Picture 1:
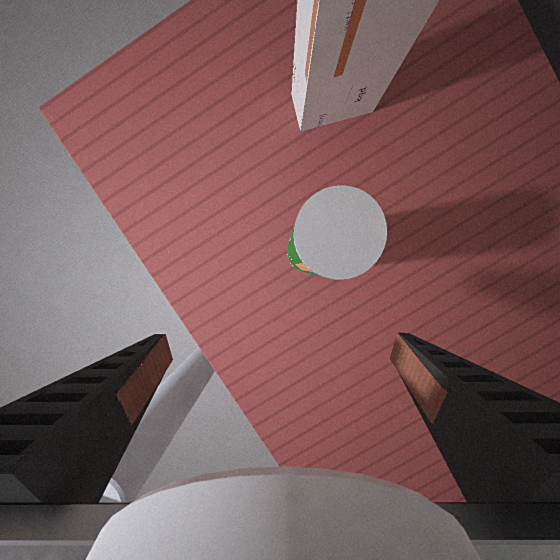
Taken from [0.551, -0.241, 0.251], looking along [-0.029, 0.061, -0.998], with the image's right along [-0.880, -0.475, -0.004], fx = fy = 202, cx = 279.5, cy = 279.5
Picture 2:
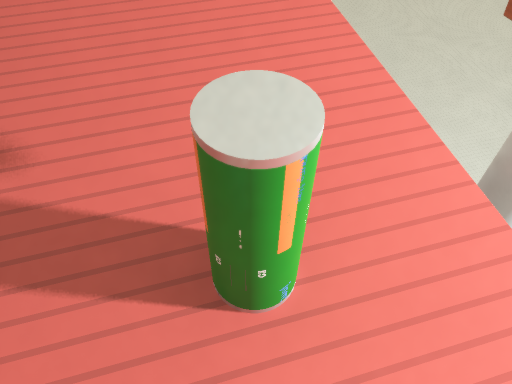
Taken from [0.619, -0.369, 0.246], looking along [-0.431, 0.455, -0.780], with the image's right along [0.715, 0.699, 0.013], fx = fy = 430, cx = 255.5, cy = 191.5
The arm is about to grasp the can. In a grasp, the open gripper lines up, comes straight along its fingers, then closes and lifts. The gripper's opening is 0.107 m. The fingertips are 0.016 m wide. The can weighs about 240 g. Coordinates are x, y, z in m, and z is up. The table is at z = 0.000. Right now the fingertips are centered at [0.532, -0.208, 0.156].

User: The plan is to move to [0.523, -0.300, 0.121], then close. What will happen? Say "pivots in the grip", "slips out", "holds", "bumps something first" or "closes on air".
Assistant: holds
